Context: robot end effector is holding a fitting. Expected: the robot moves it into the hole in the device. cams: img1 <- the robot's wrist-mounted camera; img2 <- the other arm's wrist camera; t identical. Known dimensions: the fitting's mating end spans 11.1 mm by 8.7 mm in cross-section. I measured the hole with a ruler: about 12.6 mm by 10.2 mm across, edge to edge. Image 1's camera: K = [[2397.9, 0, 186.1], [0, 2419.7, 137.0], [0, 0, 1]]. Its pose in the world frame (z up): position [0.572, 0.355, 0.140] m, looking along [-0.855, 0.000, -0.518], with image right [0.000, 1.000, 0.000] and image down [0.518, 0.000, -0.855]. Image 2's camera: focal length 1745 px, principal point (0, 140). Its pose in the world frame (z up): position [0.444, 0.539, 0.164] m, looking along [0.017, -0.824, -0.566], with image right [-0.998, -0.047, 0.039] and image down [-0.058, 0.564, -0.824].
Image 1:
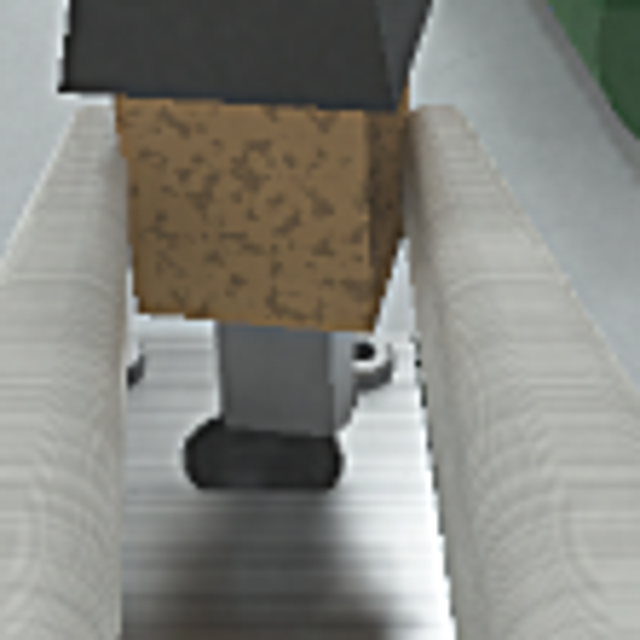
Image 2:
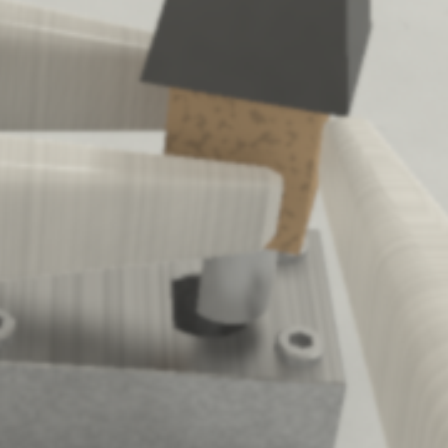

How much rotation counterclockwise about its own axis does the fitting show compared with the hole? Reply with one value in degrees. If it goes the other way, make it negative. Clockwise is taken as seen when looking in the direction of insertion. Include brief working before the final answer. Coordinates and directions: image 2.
Across its tip, its midline runs from (195, 293) to (259, 305)
Matched to the hole, that would run from (195, 297) to (259, 301)
So it's rolled about 14° clockwise
Answer: -14

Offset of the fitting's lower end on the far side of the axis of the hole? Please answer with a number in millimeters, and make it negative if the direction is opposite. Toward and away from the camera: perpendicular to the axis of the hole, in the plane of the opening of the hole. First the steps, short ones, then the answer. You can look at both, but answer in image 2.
Image 2: tip at (227, 299), hole at (203, 304)
Image 1: tip at (288, 408), hole at (263, 457)
Let g be the gap along the axis, d the offset away from image 2's camera, and s the offset to the right in image 2
s ≈ 2.9 mm
In image 2 it looks 1.1 mm out along the axis: 0.78 g + 0.63 d - 0.01 s = 1.1
In image 1 it looks 2.0 mm across the axis (right is positive): -0.99 d + 0.1 s = 2.0
Solving: g = 2.8 mm, d = -1.7 mm
Answer: -1.7

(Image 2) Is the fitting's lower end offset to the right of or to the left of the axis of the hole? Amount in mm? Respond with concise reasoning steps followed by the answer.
Tip at (227, 299), hole at (203, 304)
Gap along the axis ≈ 2.8 mm
Pushed straight in, it lands at (224, 316)
Its miss has a component of 22.7 px right
Scale that way ≈ 7.74 px/mm
Offset = 22.7 / 7.74 = 2.9 mm
Answer: Right, 2.9 mm

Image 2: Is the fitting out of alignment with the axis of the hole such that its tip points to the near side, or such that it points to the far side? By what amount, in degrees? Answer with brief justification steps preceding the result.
If it were straight, the fitting would be seen about 51° from end-on
It's seen about 55° from end-on
Its upper end leans 55 - 51 = 4° to the far side, so its tip points to the near side
Answer: Near side, 4°
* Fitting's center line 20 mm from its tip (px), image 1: (274, 199)
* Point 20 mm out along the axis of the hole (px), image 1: (267, 249)
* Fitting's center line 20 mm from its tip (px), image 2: (244, 166)
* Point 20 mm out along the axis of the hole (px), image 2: (220, 180)
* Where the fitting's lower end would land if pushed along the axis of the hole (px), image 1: (287, 436)
